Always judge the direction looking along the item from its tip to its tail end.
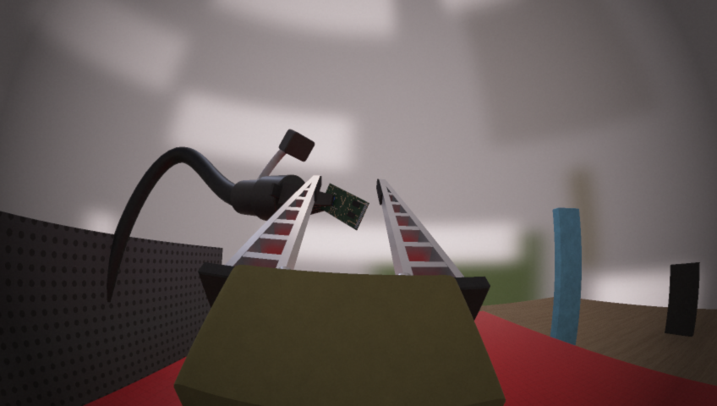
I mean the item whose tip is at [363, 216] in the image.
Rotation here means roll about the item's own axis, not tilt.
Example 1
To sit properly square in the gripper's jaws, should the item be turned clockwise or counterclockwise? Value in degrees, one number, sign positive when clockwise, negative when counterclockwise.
7.3
